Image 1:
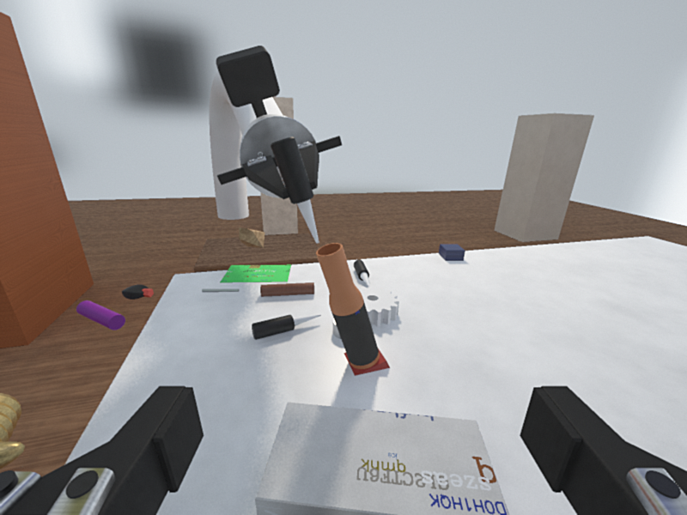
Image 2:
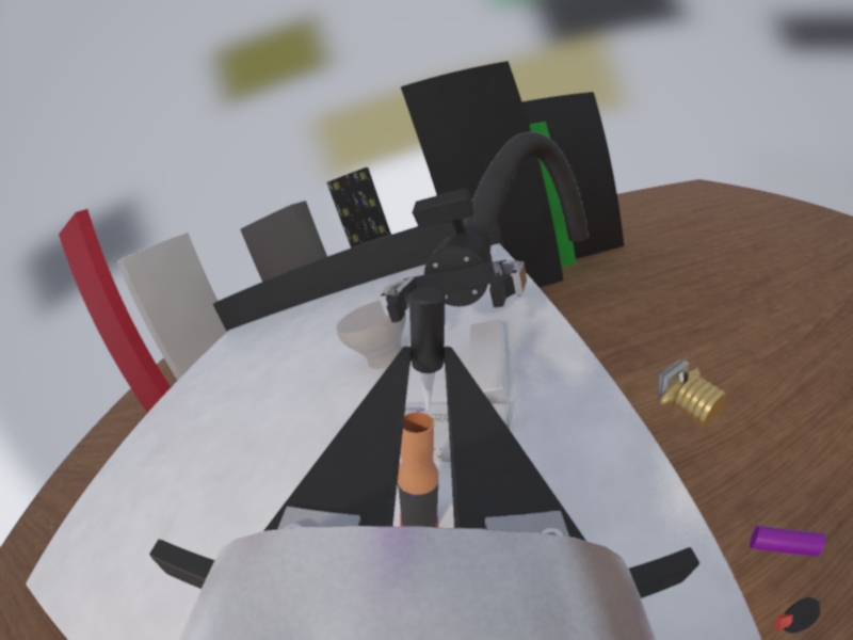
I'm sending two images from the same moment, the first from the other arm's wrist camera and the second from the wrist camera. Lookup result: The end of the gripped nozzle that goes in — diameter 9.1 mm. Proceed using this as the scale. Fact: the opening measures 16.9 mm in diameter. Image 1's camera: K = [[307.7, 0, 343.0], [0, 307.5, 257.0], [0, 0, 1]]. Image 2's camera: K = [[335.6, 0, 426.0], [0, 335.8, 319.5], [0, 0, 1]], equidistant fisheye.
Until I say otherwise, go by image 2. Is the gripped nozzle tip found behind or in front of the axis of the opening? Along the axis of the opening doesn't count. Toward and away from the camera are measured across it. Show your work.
Image 2: tip at (427, 408), opening at (416, 422)
Image 1: tip at (317, 242), opening at (329, 249)
Let g be the gap along the axis, d the offset away from image 2's camera, and s the offset to the right in image 2
s ≈ 6.2 mm
In image 2 it looks 7.4 mm out along the axis: 0.75 g + 0.66 d - 0.01 s = 7.4
In image 1 it looks 6.5 mm out along the axis: 0.91 g - 0.4 d - 0.05 s = 6.5
Solving: g = 8.3 mm, d = 1.9 mm
Answer: Behind
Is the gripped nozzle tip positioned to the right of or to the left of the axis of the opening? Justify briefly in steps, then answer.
Tip at (427, 408), opening at (416, 422)
Gap along the axis ≈ 8.3 mm
Pushed straight in, it lands at (427, 420)
Its miss has a component of 11.3 px to the right
Scale that way ≈ 1.82 px/mm
Offset = 11.3 / 1.82 = 6.2 mm
Answer: Right
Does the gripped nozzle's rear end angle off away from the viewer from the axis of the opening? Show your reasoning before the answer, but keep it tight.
Tip at (427, 408)
50 mm back along its center line: (427, 329)
If it were straight, that would be at (427, 323)
The difference has a component of 5.2 px toward the viewer
At about 0.93 px/mm, that's 5.2 / 0.93 = 5.6 mm
Its rear end leans asin(5.6 / 50) = 6° that way, so its tip points away from the viewer
Answer: No
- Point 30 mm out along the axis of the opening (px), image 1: (316, 209)
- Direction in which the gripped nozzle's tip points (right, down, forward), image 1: [0.29, 0.90, 0.34]
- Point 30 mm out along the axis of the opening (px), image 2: (415, 377)
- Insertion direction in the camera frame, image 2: [0.00, 0.91, 0.40]
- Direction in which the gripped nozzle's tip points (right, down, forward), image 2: [0.01, 0.86, 0.50]
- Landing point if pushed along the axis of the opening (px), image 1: (321, 253)
